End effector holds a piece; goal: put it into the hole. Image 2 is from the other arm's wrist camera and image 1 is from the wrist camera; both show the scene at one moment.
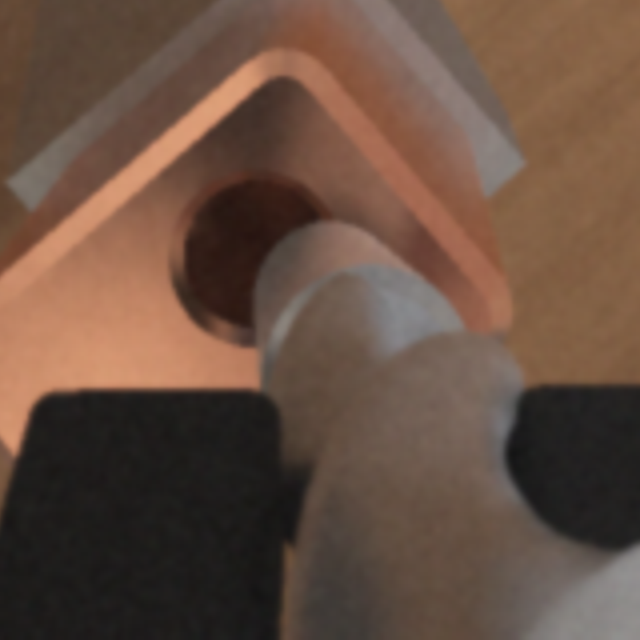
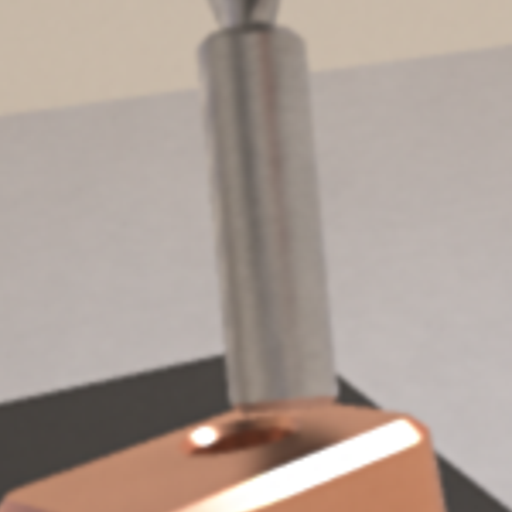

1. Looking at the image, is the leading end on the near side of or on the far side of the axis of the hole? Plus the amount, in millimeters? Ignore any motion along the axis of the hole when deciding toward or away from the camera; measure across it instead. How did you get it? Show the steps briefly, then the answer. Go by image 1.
Image 1: leading end at x=327, y=299, hole at x=255, y=258
Image 2: leading end at x=285, y=410, hole at x=239, y=435
Let g be the gap along the axis, d the offset away from image 1's camera, and s the offset to the right in image 1
s ≈ 6.3 mm
In image 1 it looks 1.7 mm out along the axis: 0.33 g + 0.94 d - 0.07 s = 1.7
In image 2 it looks 1.5 mm out along the axis: 0.97 g - 0.23 d - 0.08 s = 1.5
Solving: g = 2.4 mm, d = 1.4 mm
So: far side, 1.4 mm

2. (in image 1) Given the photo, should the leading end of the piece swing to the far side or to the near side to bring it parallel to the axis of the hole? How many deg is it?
near side, 15 degrees

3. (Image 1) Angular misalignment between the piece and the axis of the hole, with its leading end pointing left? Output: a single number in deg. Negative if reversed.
+3
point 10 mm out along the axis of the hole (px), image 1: x=244, y=304
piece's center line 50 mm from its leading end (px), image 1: x=389, y=420
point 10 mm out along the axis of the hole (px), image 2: x=219, y=348
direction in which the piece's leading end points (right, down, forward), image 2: [0.09, 0.99, 0.10]
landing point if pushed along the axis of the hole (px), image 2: x=289, y=431
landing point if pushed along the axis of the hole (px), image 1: x=328, y=288
